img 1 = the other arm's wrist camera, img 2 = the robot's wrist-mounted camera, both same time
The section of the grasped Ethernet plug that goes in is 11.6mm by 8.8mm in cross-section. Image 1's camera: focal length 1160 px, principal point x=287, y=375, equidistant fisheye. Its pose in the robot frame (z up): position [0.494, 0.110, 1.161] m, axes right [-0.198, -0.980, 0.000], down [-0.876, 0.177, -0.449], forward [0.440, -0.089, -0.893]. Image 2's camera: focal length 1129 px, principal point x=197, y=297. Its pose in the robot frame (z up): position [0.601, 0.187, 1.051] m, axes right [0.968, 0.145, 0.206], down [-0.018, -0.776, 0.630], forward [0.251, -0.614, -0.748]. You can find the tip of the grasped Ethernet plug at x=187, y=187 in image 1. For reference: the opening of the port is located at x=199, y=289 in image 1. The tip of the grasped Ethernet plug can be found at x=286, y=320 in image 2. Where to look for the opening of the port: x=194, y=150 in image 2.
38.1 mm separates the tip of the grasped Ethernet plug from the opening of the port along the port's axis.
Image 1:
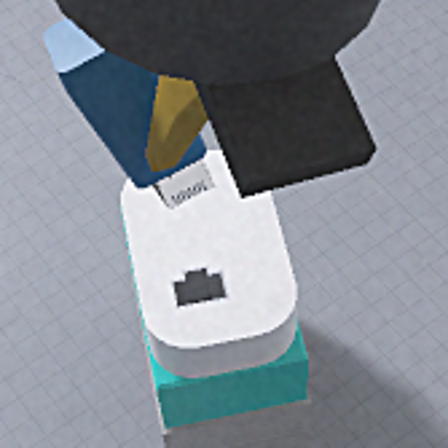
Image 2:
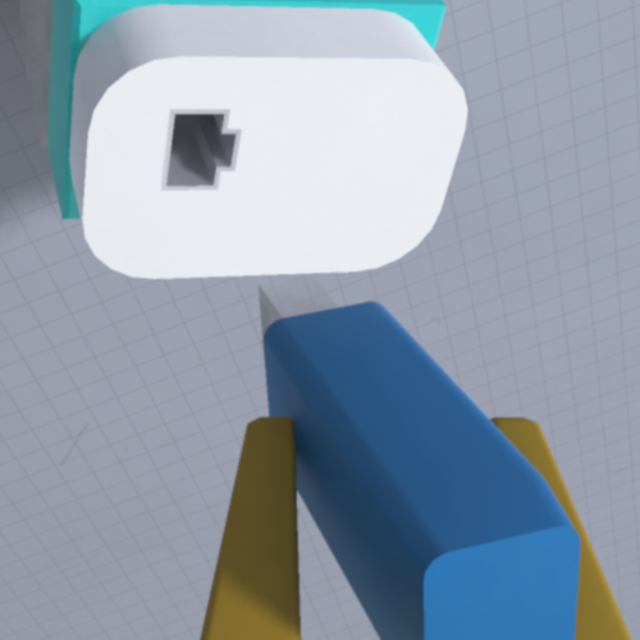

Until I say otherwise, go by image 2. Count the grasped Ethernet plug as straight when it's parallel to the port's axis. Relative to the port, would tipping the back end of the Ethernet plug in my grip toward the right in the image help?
No
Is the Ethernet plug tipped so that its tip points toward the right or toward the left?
Its tip points toward the left.
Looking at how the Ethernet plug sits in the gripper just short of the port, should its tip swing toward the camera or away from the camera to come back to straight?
Its tip should swing 14° toward the camera.
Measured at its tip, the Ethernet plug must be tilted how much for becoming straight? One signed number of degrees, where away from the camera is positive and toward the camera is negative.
-14°
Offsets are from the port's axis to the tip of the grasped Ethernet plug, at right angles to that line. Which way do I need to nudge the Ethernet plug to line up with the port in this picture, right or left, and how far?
Left, 3 mm
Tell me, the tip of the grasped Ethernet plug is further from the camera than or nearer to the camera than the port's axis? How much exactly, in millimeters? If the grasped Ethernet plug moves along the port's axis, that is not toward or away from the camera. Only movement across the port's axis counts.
further, 2 mm
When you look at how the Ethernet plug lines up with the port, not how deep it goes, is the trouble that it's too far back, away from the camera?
Yes
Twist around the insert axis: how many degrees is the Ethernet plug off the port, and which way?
9°, counterclockwise
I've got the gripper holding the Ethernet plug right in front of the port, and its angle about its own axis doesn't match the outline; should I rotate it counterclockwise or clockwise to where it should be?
Rotate it 9° clockwise.
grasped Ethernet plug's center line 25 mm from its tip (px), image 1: x=146, y=125
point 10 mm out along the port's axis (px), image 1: x=196, y=268
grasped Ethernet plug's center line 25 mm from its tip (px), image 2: x=359, y=422
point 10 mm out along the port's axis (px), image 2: x=209, y=188
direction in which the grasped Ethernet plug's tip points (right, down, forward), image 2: [-0.23, -0.40, 0.89]
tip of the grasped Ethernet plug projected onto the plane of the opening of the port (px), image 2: x=218, y=153
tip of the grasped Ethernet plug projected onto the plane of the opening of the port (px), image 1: x=198, y=277
